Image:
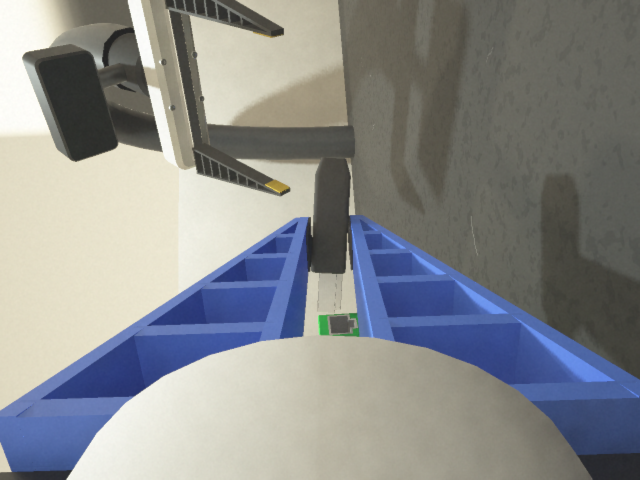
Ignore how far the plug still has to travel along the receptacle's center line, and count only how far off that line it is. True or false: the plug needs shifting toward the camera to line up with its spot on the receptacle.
True
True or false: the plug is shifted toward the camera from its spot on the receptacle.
False
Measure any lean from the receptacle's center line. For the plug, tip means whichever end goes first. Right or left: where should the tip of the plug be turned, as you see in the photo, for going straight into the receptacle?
right
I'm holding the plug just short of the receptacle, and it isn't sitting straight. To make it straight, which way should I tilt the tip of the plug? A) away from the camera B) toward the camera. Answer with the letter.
A
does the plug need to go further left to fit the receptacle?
no
